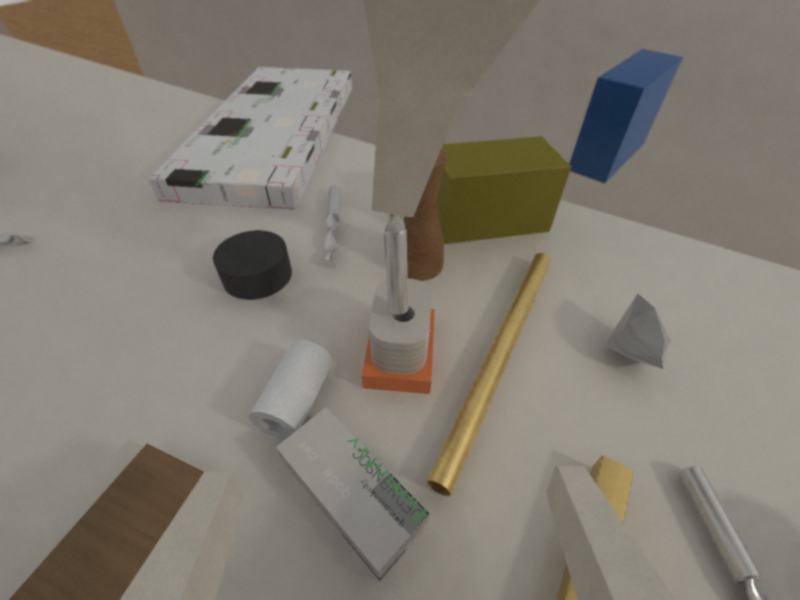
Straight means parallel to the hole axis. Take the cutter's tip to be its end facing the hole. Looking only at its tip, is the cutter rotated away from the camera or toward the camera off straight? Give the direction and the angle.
Toward the camera, 15°

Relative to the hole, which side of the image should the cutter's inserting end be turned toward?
Left

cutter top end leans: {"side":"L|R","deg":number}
{"side":"L","deg":3}

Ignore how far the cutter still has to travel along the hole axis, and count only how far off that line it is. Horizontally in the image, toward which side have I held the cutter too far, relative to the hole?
The left.

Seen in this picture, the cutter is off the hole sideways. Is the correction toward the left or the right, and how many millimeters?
Toward the right, 1.9 mm

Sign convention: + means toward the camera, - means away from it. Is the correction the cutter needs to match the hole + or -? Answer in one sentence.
The correction is -.
